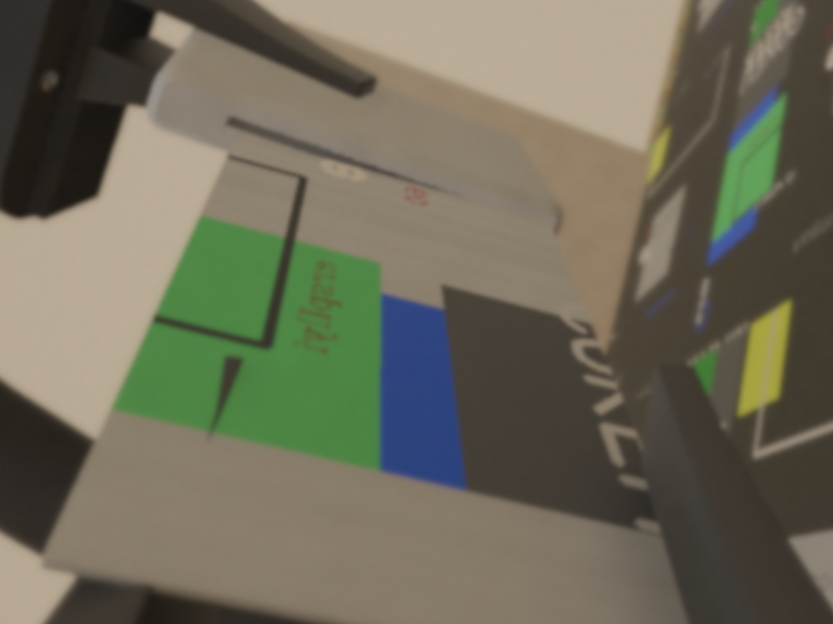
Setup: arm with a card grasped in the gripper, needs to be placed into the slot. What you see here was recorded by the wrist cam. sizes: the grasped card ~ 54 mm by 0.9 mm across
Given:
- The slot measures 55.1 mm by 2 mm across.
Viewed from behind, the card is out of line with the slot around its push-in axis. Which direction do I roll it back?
Clockwise

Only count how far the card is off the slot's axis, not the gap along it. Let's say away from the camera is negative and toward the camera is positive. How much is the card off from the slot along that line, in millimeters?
+6.9 mm

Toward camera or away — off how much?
6.9 mm toward the camera.

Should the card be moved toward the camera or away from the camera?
away from the camera

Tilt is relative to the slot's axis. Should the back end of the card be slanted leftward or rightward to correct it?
It should be slanted rightward.

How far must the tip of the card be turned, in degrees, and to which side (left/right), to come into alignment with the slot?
3 degrees, left

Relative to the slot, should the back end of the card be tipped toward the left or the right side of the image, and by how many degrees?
Toward the right side, 3 degrees

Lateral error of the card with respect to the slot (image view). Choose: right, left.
Right

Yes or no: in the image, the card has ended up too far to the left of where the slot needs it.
No

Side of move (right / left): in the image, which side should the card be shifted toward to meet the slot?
Left

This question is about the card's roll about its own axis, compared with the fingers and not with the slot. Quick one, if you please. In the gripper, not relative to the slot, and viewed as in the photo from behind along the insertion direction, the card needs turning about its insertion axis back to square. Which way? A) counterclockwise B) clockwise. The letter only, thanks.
A
